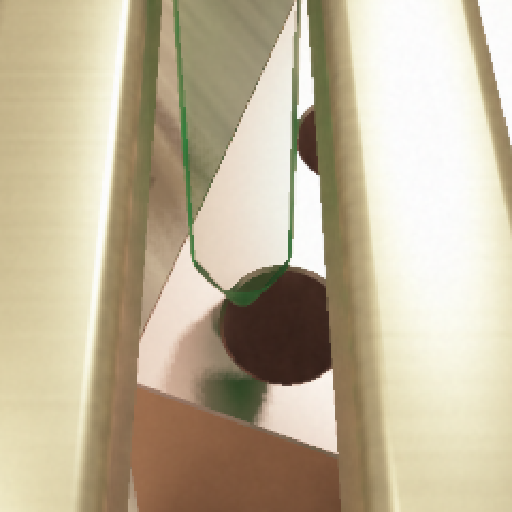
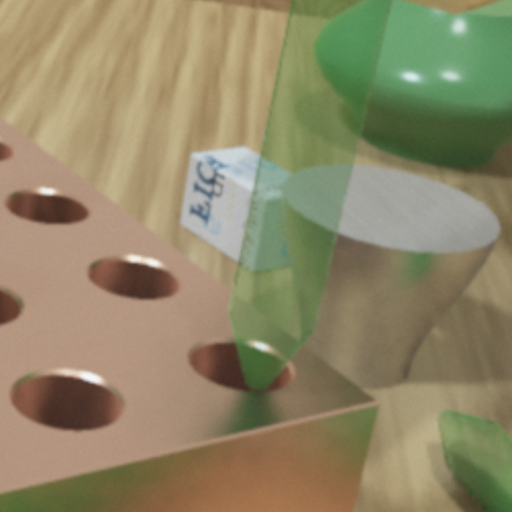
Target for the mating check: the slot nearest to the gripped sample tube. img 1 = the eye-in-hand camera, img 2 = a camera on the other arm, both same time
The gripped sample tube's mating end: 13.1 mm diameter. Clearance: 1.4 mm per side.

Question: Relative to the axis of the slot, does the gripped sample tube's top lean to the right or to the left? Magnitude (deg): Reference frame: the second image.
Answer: right, 1°
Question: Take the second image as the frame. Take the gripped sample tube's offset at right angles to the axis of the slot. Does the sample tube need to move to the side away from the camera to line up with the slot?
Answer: Yes
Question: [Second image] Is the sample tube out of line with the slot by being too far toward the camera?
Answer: Yes
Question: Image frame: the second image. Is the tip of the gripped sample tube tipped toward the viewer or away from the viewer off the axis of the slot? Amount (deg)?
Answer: toward, 1°
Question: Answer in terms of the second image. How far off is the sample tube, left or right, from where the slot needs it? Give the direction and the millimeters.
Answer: 3.0 mm right
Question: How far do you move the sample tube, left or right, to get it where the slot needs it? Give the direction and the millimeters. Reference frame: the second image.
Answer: 3.0 mm left
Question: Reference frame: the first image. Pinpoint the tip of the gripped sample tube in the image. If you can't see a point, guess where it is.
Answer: (242, 295)
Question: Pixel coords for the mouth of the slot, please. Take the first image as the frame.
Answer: (284, 322)
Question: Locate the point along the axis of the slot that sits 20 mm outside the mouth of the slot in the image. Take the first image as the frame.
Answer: (287, 232)
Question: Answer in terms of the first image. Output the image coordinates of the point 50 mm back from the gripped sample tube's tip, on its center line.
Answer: (237, 38)
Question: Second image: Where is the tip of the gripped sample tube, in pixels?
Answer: (256, 384)
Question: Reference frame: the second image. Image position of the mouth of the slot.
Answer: (241, 363)
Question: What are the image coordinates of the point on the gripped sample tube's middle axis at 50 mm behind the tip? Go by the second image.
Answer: (325, 71)
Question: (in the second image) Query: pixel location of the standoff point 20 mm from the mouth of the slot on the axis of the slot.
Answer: (263, 249)
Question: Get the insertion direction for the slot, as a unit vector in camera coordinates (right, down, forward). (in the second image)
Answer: [-0.12, 0.89, 0.45]
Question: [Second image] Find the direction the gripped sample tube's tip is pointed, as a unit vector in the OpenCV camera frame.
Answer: [-0.13, 0.89, 0.44]
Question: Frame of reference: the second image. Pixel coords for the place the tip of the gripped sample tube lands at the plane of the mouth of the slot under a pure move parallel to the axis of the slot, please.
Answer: (256, 385)
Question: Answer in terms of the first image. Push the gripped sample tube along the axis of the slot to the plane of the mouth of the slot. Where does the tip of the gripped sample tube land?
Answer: (242, 295)
